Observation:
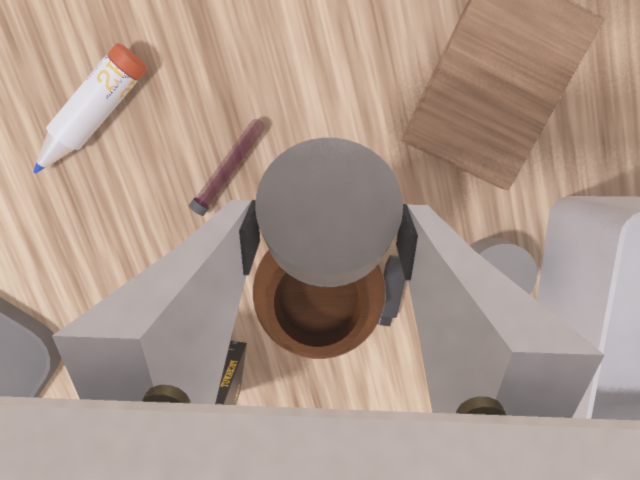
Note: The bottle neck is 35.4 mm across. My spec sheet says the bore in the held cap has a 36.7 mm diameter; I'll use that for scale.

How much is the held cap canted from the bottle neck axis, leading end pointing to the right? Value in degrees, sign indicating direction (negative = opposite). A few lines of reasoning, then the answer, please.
Leading end at x=327, y=223
10 mm back along its center line: x=328, y=212
If it were straight, that would be at x=327, y=223
The difference has a component of 0.6 px to the right
At about 3.48 px/mm, that's 0.6 / 3.48 = 0.2 mm
Its tail end leans asin(0.2 / 10) = 1° that way, so its leading end points to the left
Final answer: -1
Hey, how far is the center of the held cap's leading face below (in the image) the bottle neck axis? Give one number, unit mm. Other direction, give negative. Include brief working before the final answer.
Leading end at x=327, y=223, bottle neck at x=317, y=303
Gap along the axis ≈ 6.4 mm
Pushed straight on, it lands at x=327, y=224
Its miss has a component of 78.9 px toward the top of the picture
Scale that way ≈ 3.04 px/mm
Offset = 78.9 / 3.04 = 26.0 mm
Final answer: -26.0
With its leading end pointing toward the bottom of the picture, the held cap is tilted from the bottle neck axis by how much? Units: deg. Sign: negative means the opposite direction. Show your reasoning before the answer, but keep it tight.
Leading end at x=327, y=223
10 mm back along its center line: x=328, y=212
If it were straight, that would be at x=327, y=223
The difference has a component of 11.0 px toward the top of the picture
At about 3.48 px/mm, that's 11.0 / 3.48 = 3.2 mm
Its tail end leans asin(3.2 / 10) = 19° that way, so its leading end points toward the bottom of the picture
Final answer: 19
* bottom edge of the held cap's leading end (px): x=328, y=287
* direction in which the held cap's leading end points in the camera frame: [0.00, 0.30, 0.95]
